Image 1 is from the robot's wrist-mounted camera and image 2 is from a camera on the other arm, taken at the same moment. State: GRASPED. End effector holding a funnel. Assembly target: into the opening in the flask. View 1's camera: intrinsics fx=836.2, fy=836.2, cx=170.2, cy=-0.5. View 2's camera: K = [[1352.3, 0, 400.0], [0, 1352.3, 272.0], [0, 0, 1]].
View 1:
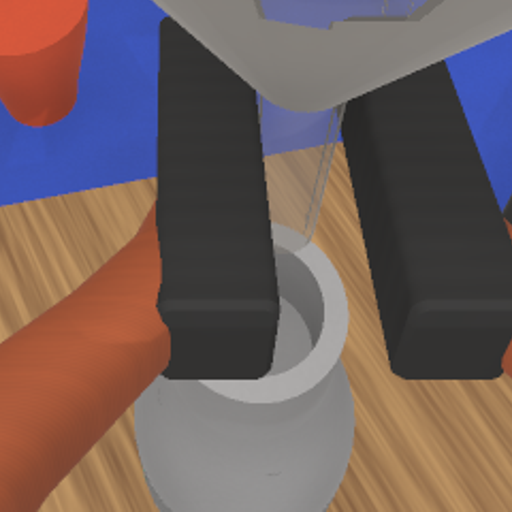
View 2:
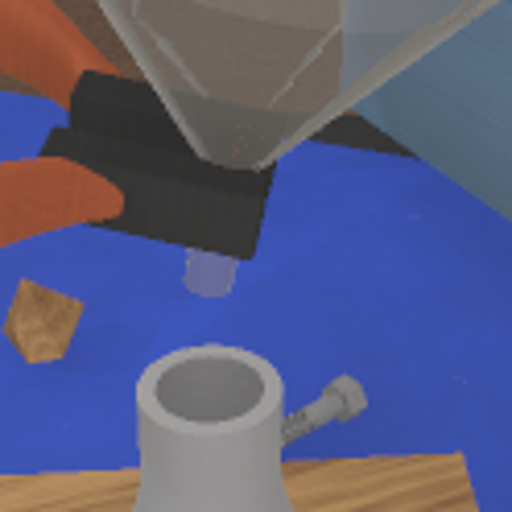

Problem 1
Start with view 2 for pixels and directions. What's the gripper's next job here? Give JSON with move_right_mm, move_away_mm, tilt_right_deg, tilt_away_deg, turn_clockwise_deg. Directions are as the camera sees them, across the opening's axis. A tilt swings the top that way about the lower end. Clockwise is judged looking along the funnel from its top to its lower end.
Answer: {"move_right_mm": 0.0, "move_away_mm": 1.8, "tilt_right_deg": -9, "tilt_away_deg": 4, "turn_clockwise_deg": 0}
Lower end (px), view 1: (280, 225)
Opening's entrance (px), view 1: (255, 305)
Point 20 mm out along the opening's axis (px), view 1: (263, 234)
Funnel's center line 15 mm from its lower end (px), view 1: (293, 130)
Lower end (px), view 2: (207, 283)
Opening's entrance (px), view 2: (209, 388)
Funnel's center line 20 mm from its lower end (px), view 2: (228, 172)
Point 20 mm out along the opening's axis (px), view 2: (208, 285)
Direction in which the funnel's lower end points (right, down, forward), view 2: [-0.23, 0.79, 0.56]
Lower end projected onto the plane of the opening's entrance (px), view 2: (209, 395)
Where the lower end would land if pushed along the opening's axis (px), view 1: (269, 302)
